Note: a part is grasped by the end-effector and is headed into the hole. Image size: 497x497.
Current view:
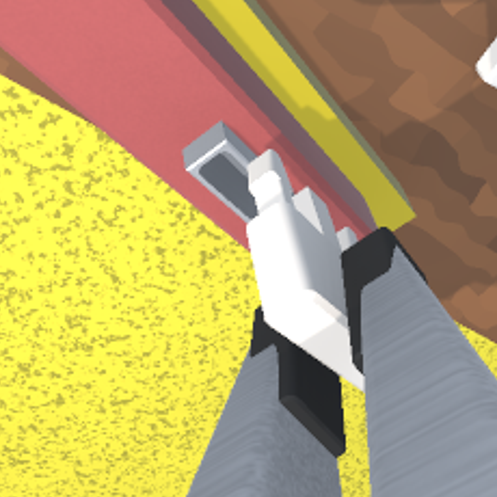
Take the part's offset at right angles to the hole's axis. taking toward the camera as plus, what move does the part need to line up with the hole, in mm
-3.4 mm

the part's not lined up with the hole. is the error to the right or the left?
to the right
